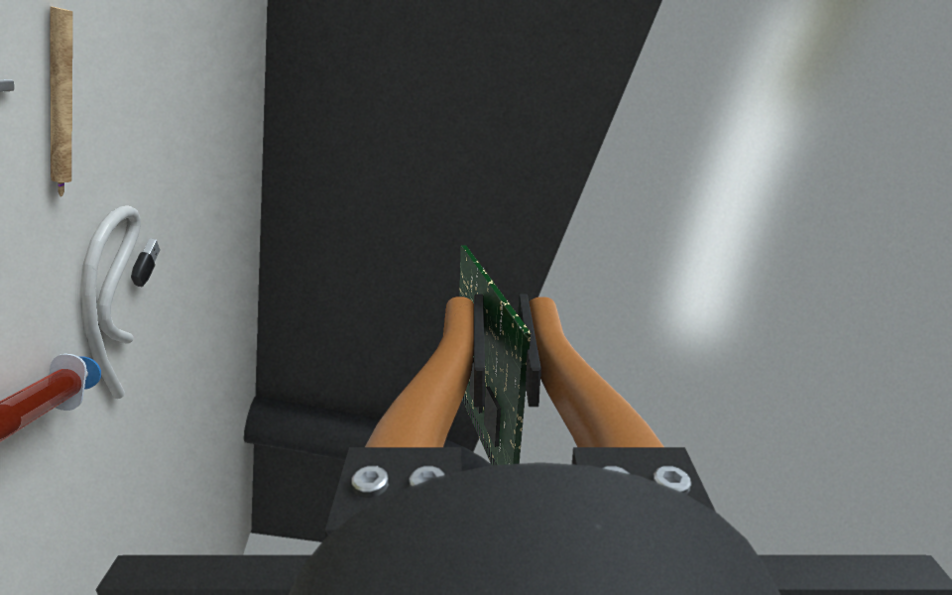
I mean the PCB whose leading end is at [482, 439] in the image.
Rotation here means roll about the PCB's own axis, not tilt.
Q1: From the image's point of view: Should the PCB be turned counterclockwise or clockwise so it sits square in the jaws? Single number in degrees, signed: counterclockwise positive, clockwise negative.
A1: -16
